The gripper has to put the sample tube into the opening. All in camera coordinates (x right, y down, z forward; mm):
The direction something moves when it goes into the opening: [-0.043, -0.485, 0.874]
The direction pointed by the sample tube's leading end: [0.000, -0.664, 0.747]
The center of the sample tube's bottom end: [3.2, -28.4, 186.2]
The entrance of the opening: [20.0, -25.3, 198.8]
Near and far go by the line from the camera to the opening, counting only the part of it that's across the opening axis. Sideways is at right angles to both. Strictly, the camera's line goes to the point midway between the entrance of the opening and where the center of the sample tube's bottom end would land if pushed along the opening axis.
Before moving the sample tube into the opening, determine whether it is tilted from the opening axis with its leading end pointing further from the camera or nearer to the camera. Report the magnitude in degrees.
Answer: 12 degrees nearer
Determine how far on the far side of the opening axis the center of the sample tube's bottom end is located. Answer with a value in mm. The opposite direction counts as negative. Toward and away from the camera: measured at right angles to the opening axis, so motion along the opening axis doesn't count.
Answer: -13
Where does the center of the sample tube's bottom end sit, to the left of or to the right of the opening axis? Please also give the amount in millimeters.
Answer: 14 mm left
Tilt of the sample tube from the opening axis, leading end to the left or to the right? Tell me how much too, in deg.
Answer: 6 degrees right
